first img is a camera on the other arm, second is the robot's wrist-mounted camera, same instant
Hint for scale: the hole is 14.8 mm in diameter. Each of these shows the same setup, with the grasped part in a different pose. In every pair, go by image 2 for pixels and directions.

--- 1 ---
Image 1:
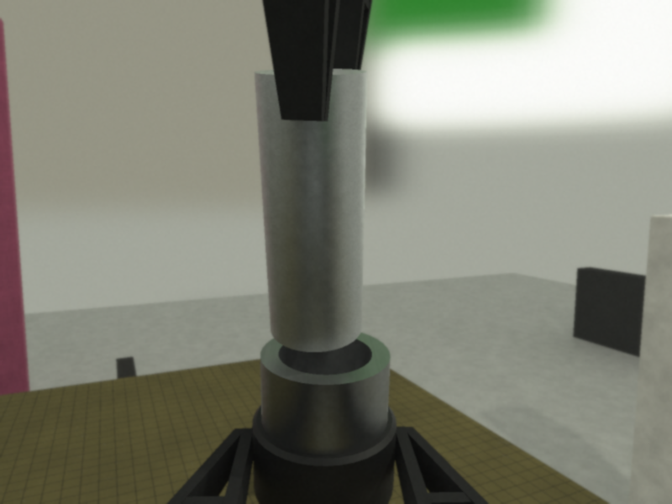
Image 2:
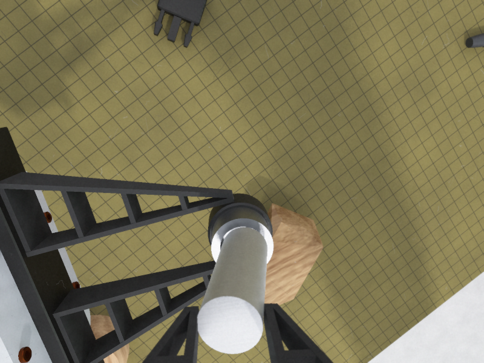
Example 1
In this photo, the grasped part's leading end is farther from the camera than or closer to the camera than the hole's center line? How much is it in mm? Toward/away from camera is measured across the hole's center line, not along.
closer, 2 mm
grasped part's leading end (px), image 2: [244, 248]
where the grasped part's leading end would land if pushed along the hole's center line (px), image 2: [244, 243]
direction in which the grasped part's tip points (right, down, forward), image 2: [0.10, -0.26, 0.96]
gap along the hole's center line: 4 mm

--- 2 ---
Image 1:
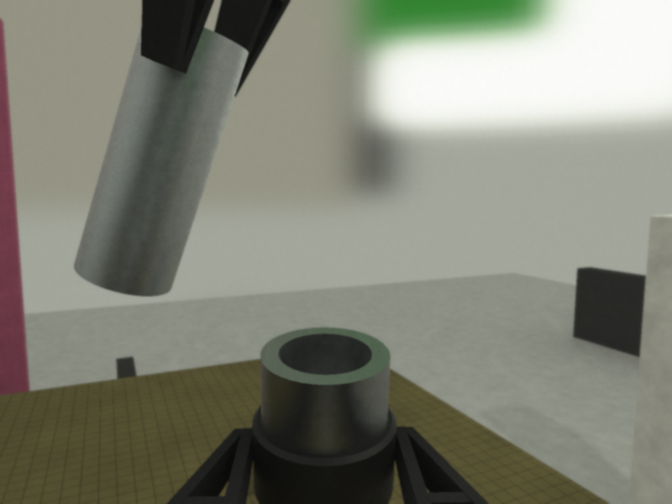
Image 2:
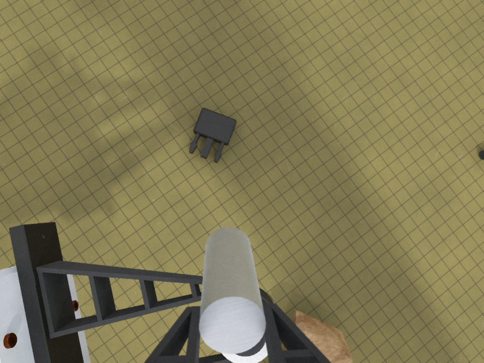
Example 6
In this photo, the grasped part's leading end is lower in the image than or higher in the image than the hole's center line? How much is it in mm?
higher, 31 mm
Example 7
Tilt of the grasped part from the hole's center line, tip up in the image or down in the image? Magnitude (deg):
up, 19°
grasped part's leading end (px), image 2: [228, 247]
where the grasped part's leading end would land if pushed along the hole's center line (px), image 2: [230, 243]
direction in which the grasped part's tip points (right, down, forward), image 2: [-0.06, -0.27, 0.96]
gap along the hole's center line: 12 mm

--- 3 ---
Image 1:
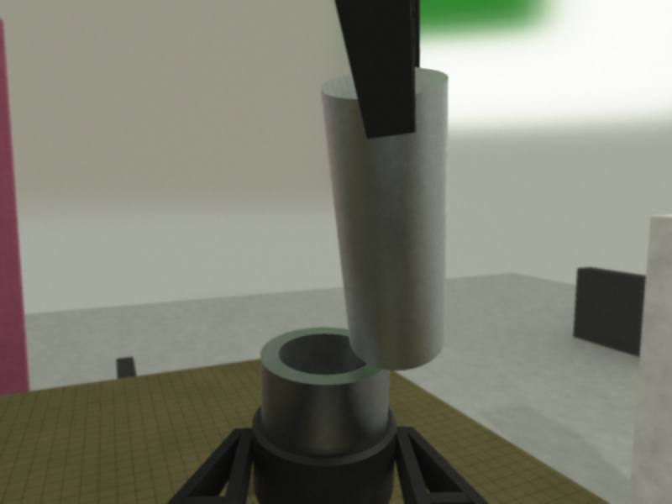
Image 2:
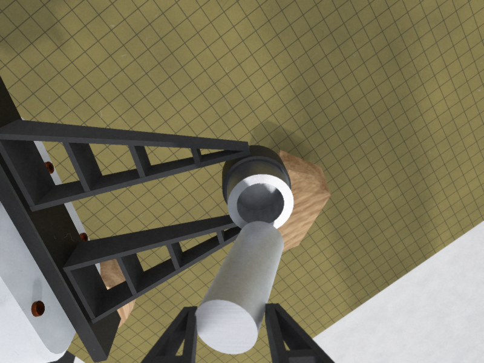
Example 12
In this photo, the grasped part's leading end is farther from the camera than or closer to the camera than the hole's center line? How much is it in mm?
farther, 11 mm
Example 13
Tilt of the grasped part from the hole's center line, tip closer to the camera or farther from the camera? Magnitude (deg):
farther, 7°
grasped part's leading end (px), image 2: [260, 242]
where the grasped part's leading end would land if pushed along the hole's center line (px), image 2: [259, 235]
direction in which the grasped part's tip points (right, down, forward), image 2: [0.25, -0.34, 0.91]
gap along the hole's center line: 4 mm

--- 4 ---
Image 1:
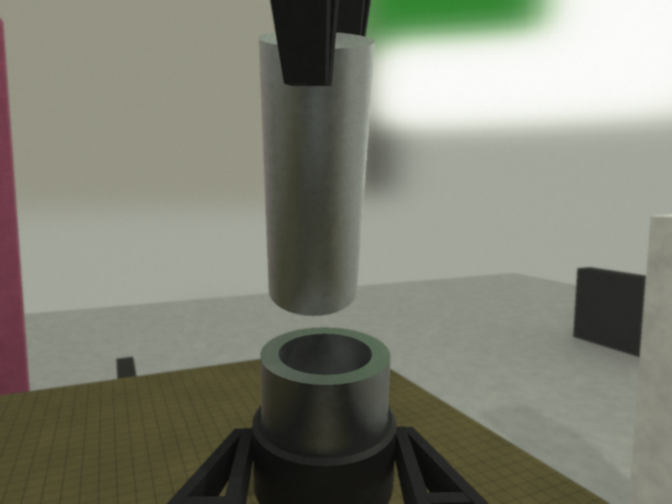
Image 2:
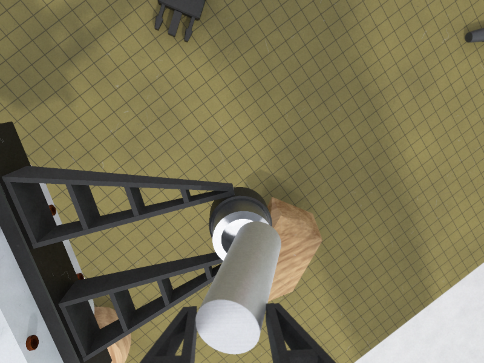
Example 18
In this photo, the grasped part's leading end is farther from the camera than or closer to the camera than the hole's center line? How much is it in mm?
closer, 2 mm
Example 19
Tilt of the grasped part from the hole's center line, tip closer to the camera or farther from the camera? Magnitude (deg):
closer, 1°
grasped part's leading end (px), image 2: [258, 242]
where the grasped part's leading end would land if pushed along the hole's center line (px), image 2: [255, 230]
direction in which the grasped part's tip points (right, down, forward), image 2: [0.22, -0.33, 0.92]
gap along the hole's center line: 9 mm

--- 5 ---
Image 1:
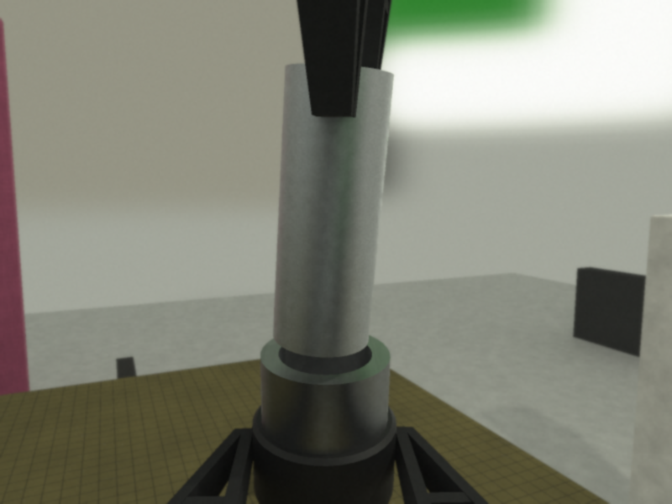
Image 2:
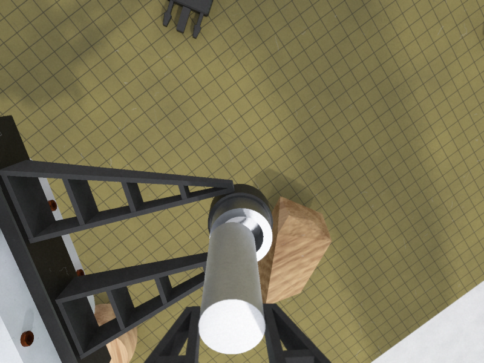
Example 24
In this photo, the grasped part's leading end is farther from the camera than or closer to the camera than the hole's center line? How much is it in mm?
0 mm
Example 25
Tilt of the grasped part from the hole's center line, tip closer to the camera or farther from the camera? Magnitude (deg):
closer, 3°
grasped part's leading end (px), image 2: [232, 242]
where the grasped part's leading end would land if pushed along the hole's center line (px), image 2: [232, 237]
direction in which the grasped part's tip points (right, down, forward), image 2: [-0.03, -0.32, 0.95]
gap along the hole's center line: 4 mm
